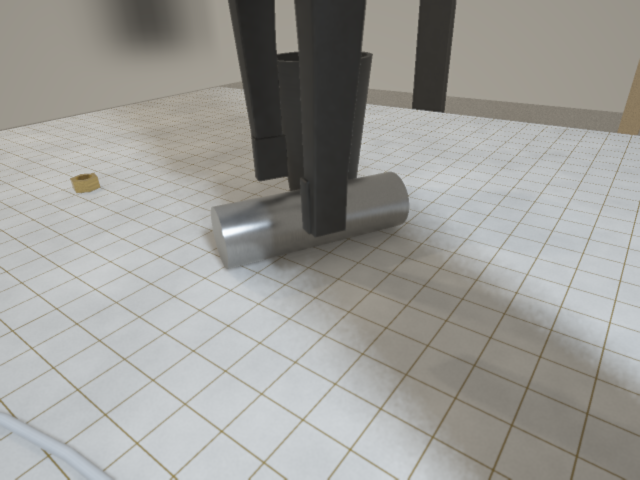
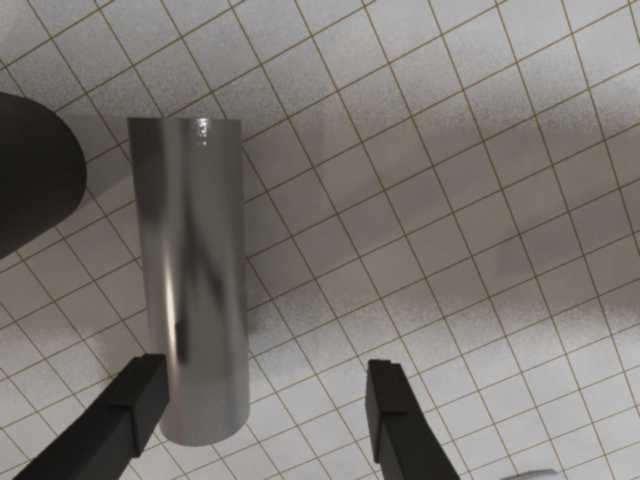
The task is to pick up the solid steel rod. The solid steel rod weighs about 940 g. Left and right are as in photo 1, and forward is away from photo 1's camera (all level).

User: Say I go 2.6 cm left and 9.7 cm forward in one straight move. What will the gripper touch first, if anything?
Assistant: Nothing
